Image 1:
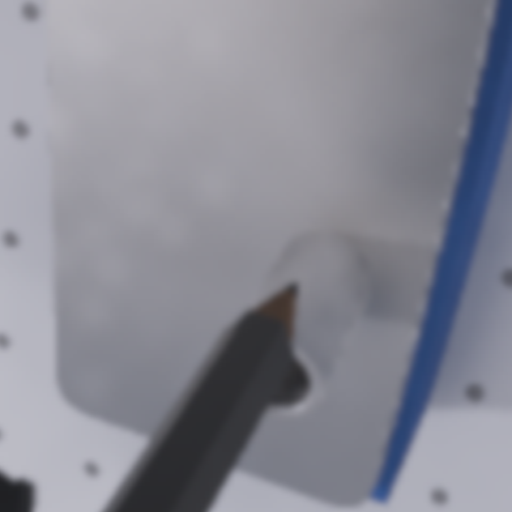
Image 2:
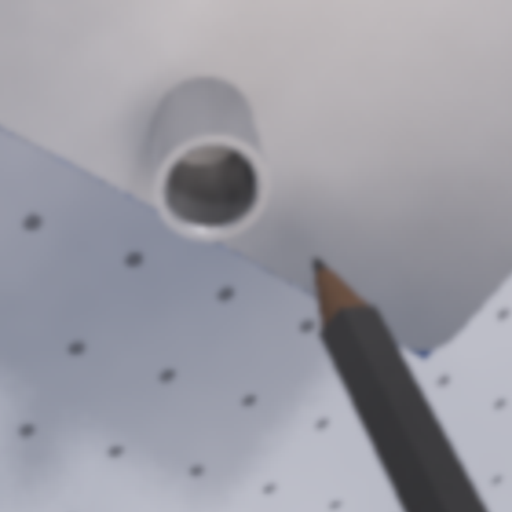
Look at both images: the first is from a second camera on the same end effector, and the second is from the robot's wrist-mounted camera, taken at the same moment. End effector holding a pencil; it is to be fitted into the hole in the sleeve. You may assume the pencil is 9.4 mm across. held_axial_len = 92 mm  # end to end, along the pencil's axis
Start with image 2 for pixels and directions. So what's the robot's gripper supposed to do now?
Tilt the pencil's back end 7° left and 10° towards the camera, pivoting on its leading end. Move the pencil 0.011 m left and 0.014 m towards the camera. Then push it straight in.
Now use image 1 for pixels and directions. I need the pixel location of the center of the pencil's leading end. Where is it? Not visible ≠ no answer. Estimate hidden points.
(295, 285)
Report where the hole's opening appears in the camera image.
(270, 378)
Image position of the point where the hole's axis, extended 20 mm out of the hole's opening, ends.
(218, 476)
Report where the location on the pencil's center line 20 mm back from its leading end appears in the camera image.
(250, 358)
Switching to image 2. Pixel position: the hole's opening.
(212, 189)
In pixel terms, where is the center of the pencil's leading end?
(315, 259)
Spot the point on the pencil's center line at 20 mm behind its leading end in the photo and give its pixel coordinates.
(361, 348)
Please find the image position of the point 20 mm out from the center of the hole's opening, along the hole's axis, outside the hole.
(222, 256)
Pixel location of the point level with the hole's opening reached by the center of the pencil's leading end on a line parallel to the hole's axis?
(315, 259)
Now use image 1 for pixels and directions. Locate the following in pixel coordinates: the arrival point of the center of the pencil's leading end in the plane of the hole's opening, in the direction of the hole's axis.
(295, 284)
